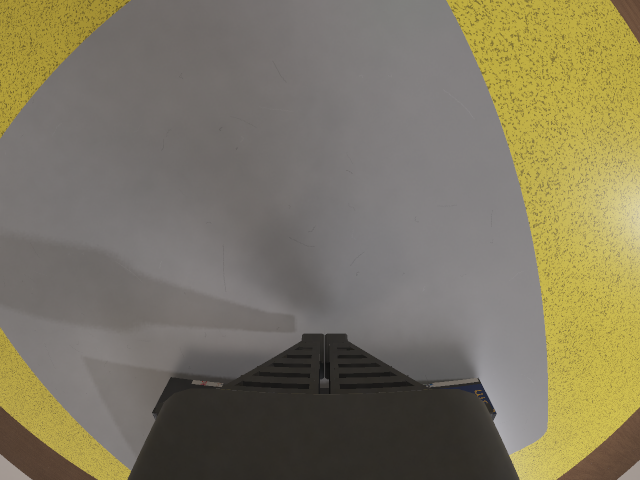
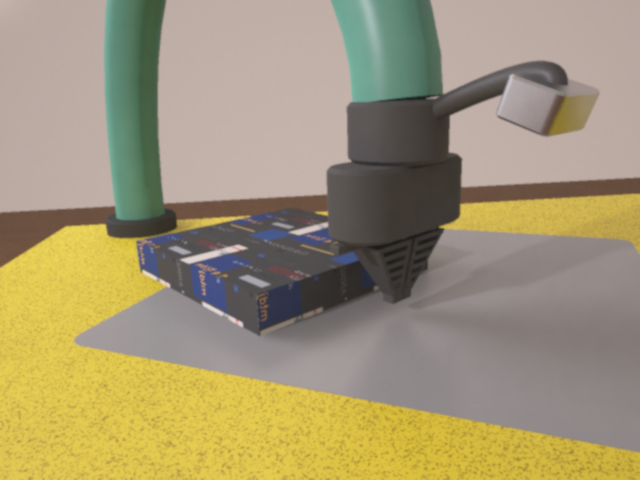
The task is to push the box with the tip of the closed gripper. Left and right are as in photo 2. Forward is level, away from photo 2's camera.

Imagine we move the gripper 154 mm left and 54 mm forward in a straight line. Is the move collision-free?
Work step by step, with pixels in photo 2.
Path of the gripper's tip: (397, 298) to (211, 281)
Height above the table: 12 mm to 12 mm
After 42 mm, a finger hits the box at (344, 264).
Answer: No.
